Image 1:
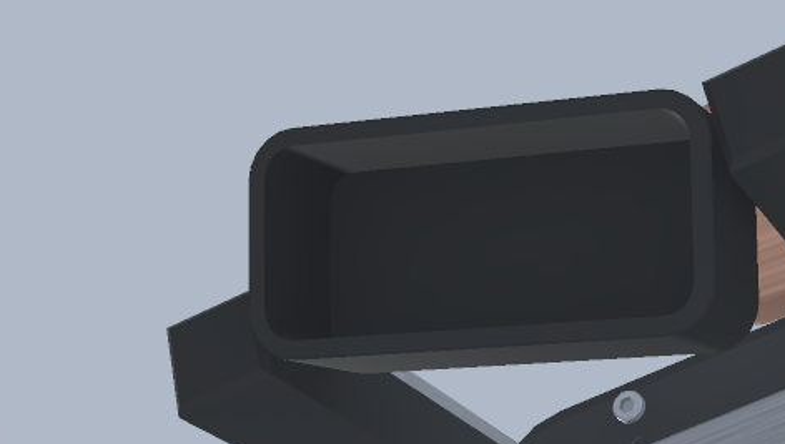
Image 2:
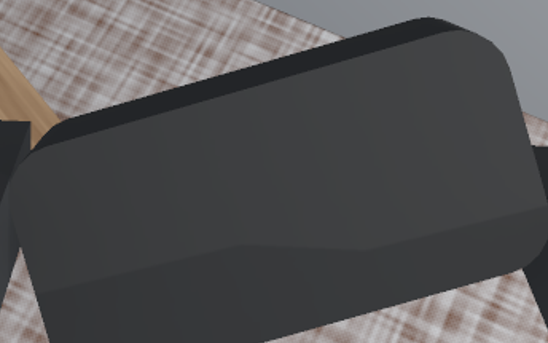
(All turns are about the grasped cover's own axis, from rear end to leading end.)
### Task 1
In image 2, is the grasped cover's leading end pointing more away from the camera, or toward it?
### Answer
away
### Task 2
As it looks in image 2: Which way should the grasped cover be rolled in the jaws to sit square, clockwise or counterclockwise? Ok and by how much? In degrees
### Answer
clockwise, 19 deg
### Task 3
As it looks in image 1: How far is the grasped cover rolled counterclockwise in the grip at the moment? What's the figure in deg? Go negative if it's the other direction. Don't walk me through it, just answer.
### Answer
-19
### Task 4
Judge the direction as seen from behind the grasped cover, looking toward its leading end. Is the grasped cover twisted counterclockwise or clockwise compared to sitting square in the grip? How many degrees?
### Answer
counterclockwise, 19 deg
